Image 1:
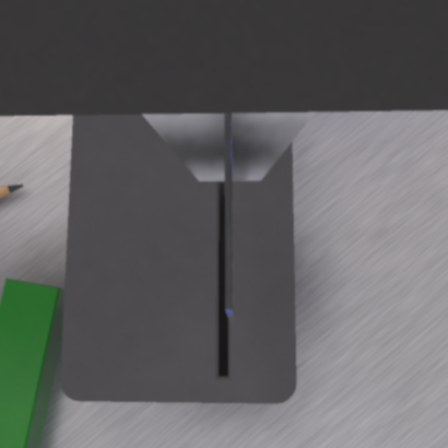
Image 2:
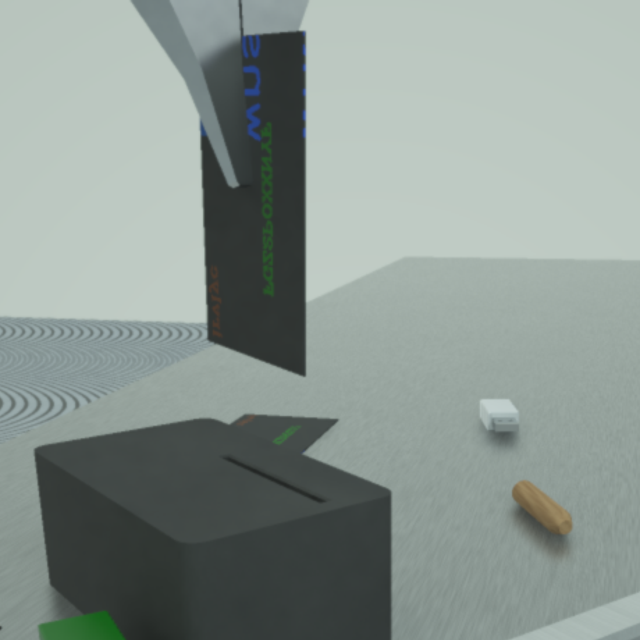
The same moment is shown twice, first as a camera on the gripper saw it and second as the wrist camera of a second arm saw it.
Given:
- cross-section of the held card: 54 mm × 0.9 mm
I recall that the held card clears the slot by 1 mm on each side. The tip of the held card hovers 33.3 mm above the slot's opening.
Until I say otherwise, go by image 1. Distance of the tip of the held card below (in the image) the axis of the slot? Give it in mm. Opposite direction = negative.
-11
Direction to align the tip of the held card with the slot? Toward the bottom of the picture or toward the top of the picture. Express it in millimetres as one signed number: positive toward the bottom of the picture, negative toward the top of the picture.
11
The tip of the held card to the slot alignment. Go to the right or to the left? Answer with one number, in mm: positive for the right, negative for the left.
-3
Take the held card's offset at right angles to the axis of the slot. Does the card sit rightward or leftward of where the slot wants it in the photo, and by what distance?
Rightward, 3 mm
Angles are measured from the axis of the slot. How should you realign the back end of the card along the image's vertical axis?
Tilt it up
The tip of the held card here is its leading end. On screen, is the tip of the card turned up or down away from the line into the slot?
up
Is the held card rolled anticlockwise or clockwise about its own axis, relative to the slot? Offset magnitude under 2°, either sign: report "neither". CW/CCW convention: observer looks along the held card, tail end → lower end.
neither
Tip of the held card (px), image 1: (231, 213)
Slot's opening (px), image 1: (223, 276)
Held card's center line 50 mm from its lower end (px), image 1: (229, 168)
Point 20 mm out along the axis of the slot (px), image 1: (222, 266)
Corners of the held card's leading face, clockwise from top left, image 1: (229, 113), (232, 113), (233, 317), (230, 317)
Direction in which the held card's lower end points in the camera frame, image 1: [0.05, 0.17, 0.98]
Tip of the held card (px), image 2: (253, 357)
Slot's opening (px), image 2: (271, 476)
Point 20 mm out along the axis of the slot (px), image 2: (268, 410)
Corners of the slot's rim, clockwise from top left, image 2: (220, 456), (228, 454), (329, 500), (320, 502)
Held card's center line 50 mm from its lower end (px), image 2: (250, 179)
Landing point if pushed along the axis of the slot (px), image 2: (258, 466)
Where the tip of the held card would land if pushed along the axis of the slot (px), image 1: (232, 237)
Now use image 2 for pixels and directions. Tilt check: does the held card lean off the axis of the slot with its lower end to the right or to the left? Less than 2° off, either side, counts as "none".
none
